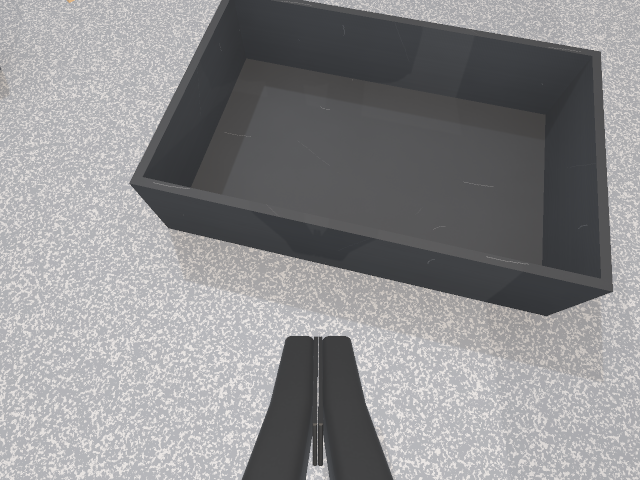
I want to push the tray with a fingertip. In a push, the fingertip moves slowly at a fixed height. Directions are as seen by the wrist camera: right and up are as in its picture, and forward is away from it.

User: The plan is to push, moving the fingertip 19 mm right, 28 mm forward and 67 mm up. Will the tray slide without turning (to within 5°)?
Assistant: Yes.

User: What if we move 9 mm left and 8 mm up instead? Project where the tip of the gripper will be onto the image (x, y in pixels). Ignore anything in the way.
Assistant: [293, 329]

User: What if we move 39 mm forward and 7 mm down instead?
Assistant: [318, 344]

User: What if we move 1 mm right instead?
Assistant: [321, 353]
